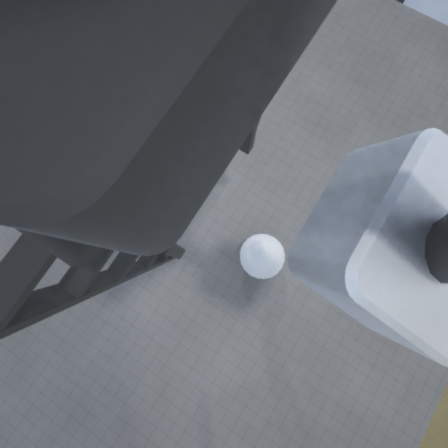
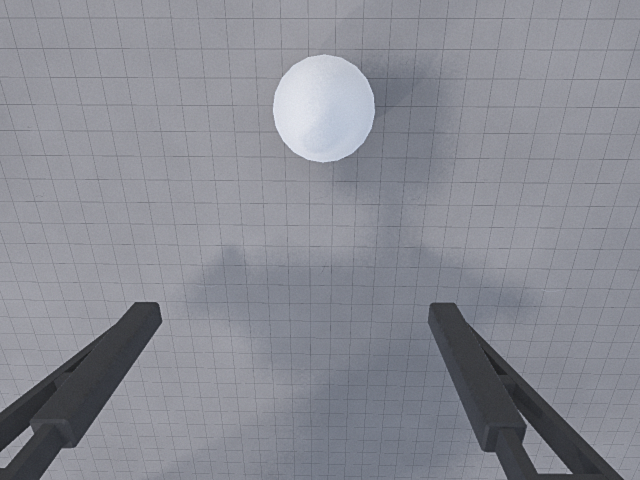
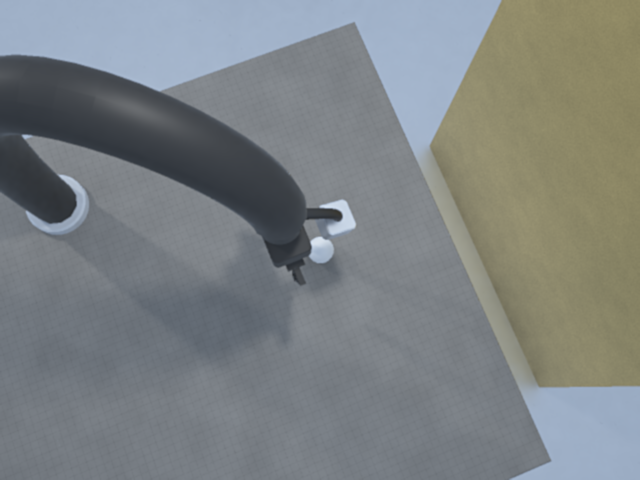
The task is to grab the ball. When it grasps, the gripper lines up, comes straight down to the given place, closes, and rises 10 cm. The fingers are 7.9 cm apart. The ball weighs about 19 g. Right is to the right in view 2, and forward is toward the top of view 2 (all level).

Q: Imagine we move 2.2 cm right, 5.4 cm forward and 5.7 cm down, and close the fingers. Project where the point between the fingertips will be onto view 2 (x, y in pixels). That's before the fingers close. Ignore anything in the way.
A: [359, 109]

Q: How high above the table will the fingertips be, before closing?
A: 2.3 cm

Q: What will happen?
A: It's held firmly, and lifts cleanly.

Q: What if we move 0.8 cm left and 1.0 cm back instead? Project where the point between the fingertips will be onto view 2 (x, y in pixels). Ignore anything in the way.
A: [269, 341]

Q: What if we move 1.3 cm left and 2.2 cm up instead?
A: [231, 363]
